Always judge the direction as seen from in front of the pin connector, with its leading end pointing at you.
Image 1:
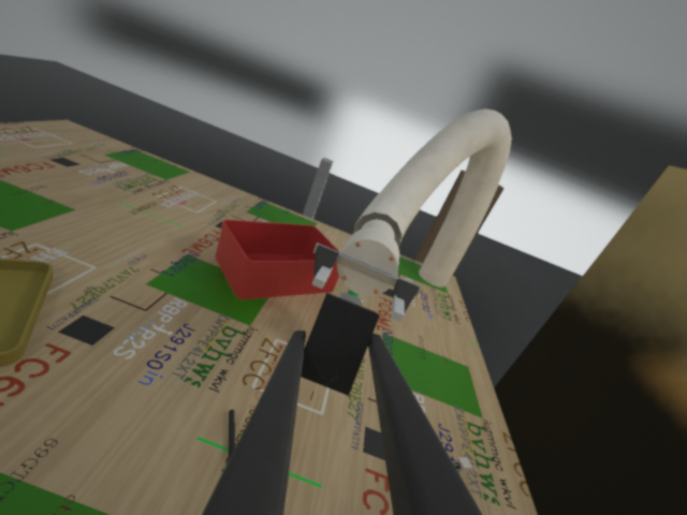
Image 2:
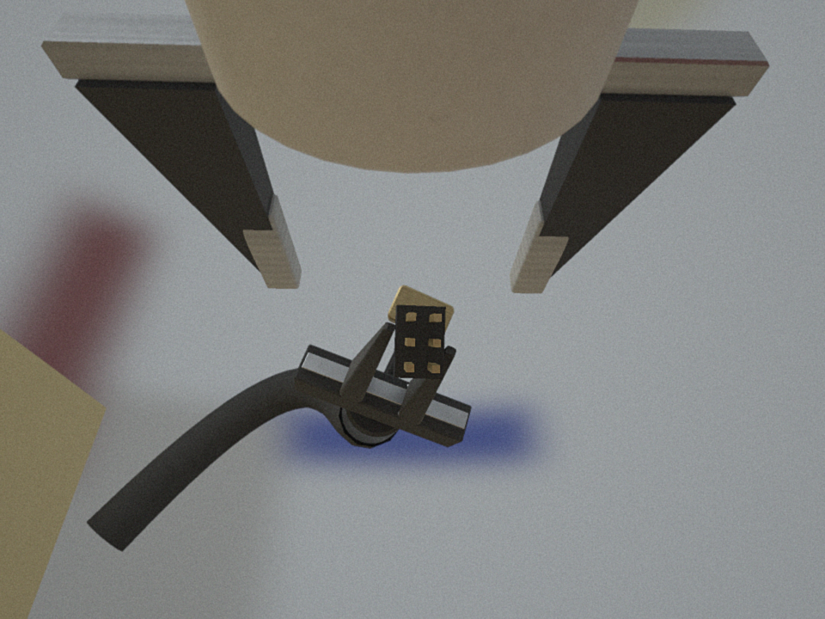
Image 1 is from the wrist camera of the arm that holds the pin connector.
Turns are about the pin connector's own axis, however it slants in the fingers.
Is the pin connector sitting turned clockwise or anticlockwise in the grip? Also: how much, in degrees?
anticlockwise, 19°
